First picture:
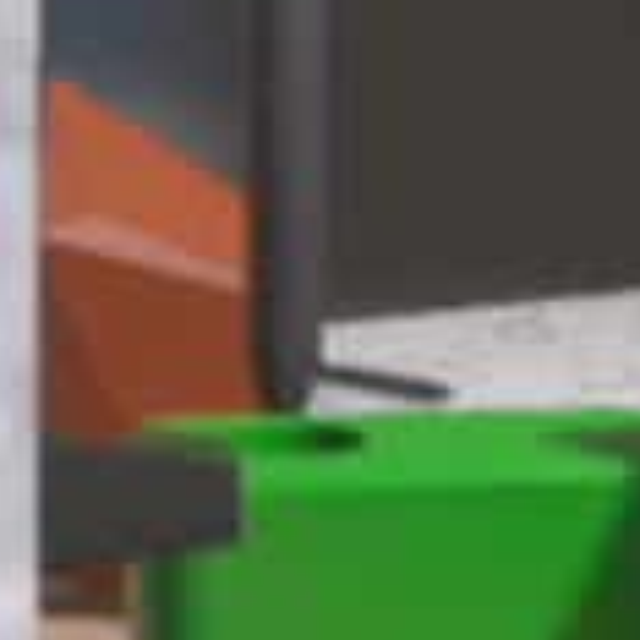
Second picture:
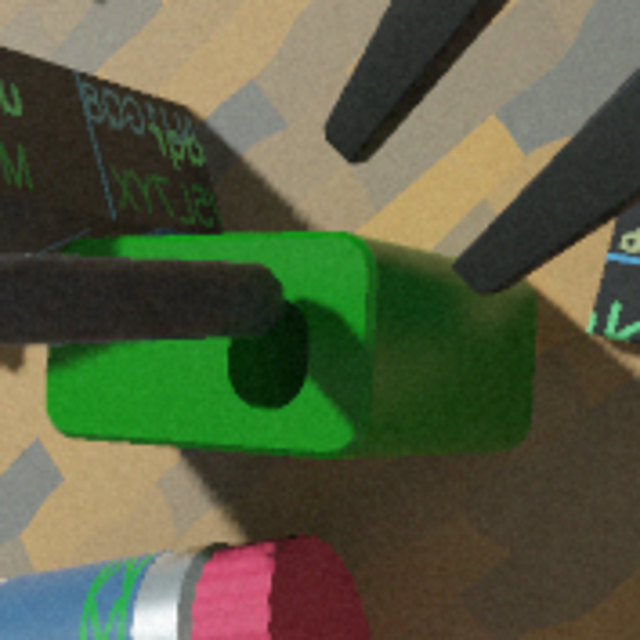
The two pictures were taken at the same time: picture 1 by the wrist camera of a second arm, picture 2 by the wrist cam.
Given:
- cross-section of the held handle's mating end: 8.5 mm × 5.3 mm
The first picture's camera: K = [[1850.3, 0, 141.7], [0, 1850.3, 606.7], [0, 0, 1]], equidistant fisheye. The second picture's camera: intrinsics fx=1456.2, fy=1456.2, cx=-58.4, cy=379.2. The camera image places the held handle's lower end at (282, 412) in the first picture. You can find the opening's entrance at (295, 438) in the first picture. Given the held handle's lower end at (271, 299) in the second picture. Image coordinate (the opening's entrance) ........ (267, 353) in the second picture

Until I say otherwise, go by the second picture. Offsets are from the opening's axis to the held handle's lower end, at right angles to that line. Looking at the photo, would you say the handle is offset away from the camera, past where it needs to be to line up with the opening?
No
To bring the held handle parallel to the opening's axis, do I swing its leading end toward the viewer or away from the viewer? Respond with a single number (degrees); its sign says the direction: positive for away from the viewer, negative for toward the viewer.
1
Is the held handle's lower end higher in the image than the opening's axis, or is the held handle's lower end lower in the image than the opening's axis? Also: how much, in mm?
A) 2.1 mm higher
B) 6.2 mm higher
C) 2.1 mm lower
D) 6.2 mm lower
B
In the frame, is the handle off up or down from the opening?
up
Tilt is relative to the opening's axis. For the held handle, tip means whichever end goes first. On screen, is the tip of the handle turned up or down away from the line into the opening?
up
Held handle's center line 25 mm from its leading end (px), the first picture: (282, 62)
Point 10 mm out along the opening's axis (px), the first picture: (294, 306)
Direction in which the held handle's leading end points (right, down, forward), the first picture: [0.00, 0.98, 0.20]
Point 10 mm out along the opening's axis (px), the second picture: (225, 349)
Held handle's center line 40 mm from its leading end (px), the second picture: (60, 299)
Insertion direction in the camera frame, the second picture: [0.65, 0.03, 0.76]
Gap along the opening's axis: 3.1 mm
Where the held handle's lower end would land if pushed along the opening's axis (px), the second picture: (284, 301)
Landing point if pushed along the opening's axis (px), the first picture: (283, 454)
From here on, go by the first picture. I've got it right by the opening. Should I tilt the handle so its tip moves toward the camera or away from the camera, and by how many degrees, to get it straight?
Tip away from the camera, 4°
